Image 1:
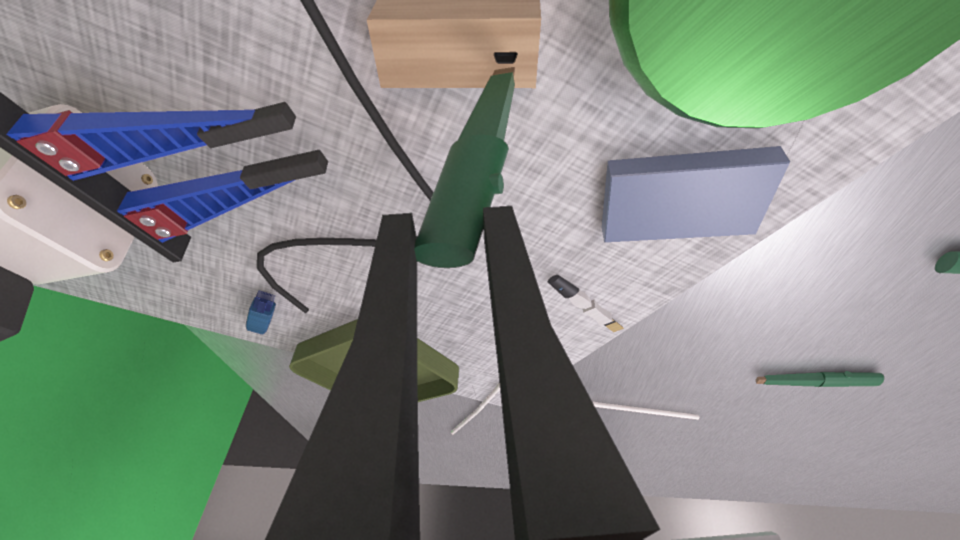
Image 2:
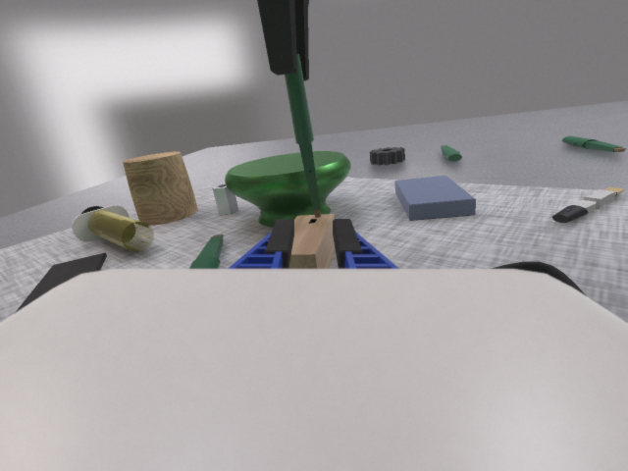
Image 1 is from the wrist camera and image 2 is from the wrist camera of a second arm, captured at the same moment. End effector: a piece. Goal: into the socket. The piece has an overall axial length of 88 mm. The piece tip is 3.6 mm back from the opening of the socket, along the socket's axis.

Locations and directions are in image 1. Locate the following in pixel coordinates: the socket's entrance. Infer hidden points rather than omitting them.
(505,57)
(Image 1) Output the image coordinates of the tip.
(505,72)
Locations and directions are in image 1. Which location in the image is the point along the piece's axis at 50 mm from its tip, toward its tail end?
(476,157)
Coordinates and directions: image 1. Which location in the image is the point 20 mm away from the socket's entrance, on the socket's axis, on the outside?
(504,87)
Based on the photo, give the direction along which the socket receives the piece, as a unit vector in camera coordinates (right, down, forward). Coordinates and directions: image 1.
[0.07, -0.77, 0.63]
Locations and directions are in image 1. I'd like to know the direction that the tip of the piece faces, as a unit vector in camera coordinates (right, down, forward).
[0.21, -0.75, 0.62]
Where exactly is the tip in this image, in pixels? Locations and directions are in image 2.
(317,215)
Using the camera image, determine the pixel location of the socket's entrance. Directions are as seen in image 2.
(312,220)
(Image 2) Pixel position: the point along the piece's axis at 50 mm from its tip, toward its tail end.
(303,133)
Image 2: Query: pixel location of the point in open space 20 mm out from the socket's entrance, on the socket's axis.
(308,189)
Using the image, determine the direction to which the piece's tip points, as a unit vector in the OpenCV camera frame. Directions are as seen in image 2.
[0.16, 0.86, 0.49]
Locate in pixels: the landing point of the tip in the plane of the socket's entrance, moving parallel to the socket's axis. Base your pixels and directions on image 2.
(318,220)
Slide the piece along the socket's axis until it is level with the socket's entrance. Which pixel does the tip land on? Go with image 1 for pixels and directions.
(505,67)
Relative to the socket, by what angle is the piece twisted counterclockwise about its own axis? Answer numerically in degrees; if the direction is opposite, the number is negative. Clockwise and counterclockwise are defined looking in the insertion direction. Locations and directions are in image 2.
+13
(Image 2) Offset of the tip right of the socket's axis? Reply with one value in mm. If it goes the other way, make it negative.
+3
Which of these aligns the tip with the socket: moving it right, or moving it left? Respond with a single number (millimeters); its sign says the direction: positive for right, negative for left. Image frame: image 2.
-3
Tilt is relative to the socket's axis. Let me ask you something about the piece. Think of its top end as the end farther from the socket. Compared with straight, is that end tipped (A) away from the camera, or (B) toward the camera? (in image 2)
B
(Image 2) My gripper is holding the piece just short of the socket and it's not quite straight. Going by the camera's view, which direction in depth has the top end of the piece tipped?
Toward the camera
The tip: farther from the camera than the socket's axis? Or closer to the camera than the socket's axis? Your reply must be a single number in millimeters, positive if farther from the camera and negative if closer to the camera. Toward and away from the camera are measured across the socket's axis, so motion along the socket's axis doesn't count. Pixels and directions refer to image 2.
-1
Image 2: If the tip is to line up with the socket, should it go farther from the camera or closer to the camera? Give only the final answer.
Farther
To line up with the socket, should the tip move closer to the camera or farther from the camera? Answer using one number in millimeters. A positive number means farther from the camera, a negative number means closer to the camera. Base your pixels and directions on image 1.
-4
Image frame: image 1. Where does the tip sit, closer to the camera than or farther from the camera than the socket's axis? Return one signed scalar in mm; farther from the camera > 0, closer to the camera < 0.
+4
